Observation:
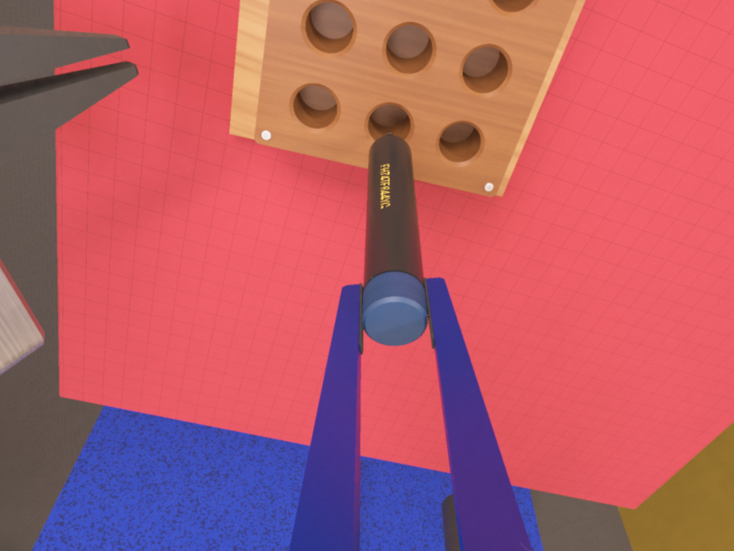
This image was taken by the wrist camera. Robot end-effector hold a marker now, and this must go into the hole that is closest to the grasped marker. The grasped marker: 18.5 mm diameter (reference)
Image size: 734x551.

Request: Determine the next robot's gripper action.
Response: It's lined up and straight, so slide it straight in.
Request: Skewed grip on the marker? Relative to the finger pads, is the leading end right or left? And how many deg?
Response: right, 1.0°
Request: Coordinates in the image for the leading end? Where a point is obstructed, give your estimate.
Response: (389, 134)
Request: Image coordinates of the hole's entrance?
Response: (389, 127)
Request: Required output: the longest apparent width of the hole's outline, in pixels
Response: 43 px
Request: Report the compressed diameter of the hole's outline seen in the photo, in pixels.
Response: 41 px
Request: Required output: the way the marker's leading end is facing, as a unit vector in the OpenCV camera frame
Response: [-0.02, -0.61, 0.79]
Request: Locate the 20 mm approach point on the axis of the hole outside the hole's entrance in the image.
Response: (389, 144)
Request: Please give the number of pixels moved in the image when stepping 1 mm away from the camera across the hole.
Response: 2.0
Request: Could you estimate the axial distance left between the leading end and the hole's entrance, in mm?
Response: 7.9 mm
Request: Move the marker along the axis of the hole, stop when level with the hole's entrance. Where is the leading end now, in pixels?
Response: (389, 127)
